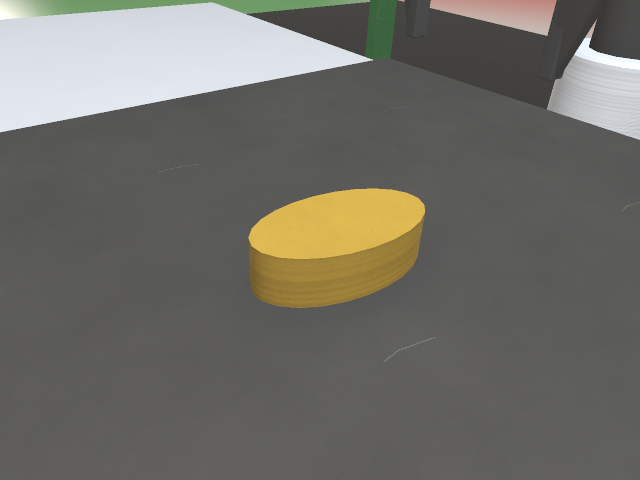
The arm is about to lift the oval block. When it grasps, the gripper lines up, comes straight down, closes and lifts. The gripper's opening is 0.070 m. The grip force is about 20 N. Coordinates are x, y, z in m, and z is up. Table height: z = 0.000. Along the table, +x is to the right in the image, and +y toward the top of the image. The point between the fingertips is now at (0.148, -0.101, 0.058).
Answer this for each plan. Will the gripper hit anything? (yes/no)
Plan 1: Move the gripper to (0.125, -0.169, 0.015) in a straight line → no
